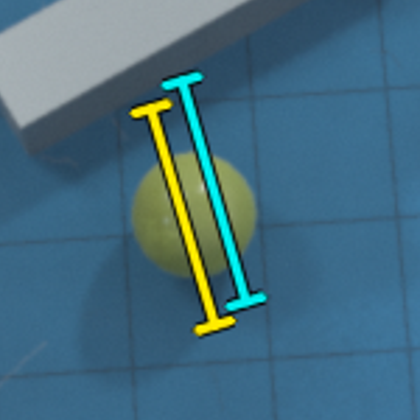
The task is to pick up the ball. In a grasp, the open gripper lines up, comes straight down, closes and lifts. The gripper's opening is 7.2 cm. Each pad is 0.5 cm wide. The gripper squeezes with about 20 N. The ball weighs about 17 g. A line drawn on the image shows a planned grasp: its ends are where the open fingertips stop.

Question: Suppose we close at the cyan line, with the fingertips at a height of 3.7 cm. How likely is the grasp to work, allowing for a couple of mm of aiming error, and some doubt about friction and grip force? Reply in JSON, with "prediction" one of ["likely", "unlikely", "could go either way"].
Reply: {"prediction": "unlikely"}
